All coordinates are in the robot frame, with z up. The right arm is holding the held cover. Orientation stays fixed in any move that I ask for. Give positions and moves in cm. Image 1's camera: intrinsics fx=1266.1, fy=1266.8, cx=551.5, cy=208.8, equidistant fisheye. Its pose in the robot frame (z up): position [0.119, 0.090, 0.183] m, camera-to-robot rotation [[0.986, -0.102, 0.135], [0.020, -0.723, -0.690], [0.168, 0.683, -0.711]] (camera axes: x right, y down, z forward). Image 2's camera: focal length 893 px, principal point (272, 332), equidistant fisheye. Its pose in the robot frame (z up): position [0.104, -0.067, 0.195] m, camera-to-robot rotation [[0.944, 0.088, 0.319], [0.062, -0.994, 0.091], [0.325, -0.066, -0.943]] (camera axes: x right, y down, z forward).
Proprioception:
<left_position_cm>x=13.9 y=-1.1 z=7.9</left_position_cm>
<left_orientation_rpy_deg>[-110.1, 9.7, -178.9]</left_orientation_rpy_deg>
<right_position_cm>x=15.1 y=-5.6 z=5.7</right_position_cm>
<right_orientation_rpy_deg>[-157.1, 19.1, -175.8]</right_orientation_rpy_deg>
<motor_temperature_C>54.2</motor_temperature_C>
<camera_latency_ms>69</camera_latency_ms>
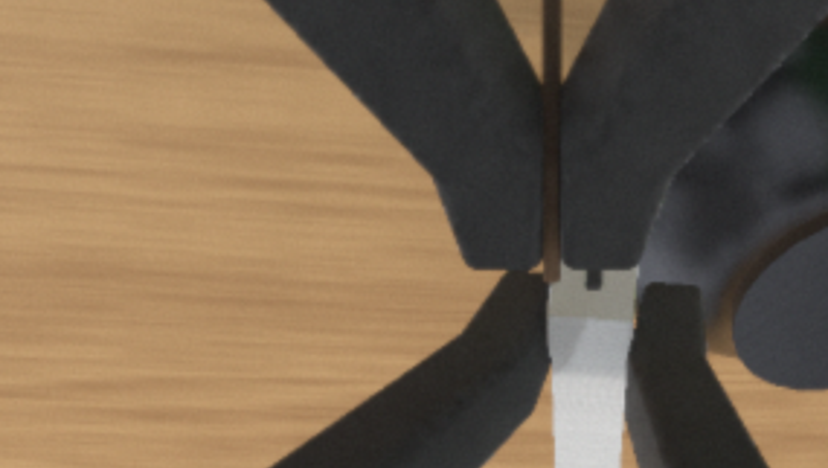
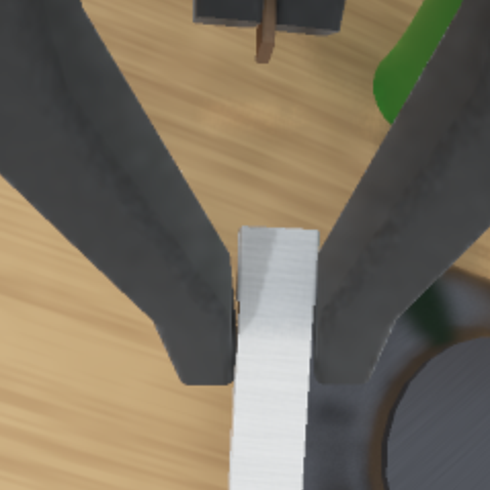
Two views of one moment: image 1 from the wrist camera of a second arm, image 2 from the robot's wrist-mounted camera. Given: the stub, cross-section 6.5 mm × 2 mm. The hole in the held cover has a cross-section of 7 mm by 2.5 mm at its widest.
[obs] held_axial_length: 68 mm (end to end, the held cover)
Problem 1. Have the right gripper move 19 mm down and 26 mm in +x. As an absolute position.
x=17.7 y=-5.6 z=3.8
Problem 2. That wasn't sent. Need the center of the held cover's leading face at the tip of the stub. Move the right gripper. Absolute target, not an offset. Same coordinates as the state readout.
x=14.1 y=-3.5 z=7.5
